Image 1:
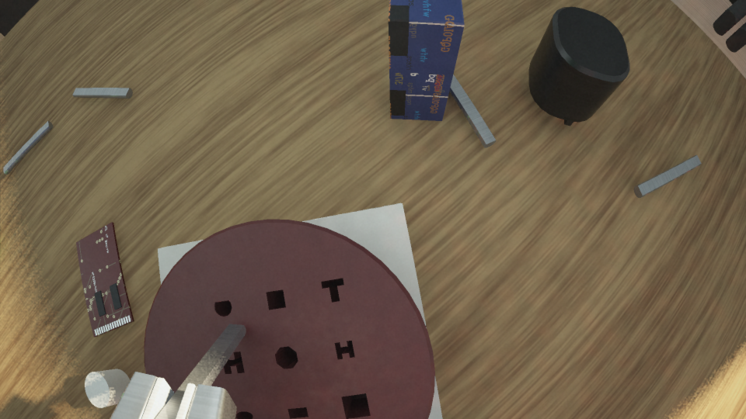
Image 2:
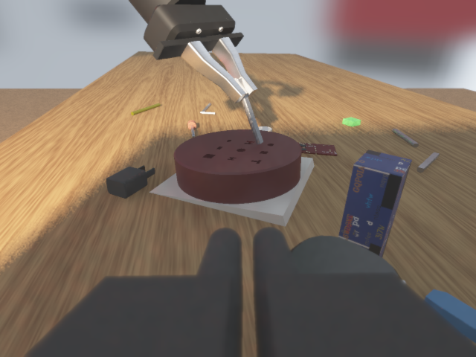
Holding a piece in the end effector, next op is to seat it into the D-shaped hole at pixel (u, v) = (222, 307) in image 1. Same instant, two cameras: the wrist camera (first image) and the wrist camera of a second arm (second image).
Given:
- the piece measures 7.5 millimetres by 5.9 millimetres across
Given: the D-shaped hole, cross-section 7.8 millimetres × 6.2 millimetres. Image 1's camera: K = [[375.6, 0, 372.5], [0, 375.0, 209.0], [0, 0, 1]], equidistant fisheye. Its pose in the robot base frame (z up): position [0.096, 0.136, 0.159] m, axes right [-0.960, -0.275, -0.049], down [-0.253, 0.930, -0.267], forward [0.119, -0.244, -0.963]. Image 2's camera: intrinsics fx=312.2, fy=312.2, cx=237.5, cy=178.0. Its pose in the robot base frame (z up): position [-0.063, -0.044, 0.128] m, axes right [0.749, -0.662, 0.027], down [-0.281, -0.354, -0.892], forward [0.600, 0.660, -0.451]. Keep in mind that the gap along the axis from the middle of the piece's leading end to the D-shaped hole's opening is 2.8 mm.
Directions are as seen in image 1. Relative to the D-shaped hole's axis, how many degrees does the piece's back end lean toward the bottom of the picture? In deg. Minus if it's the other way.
20

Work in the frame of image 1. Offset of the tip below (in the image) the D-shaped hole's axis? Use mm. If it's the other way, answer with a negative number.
10

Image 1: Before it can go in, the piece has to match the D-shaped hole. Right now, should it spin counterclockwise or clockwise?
counterclockwise

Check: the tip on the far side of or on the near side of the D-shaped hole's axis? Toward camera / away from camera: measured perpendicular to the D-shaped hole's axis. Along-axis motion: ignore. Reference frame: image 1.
near side

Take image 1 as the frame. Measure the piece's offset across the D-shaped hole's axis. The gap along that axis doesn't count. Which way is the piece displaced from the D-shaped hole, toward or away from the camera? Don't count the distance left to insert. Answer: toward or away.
toward

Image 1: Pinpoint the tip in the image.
(237,329)

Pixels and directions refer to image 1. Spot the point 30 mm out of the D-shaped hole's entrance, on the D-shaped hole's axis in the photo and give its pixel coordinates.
(186,310)

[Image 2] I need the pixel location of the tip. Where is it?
(260,143)

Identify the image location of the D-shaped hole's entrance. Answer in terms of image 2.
(271,144)

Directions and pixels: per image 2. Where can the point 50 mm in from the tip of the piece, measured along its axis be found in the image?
(243,94)

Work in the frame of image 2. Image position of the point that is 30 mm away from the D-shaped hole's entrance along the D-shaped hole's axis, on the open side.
(271,115)

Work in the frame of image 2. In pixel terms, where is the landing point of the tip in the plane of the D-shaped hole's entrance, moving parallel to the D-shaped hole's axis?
(260,145)

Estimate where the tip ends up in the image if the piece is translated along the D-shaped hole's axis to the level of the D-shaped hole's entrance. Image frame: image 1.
(239,328)
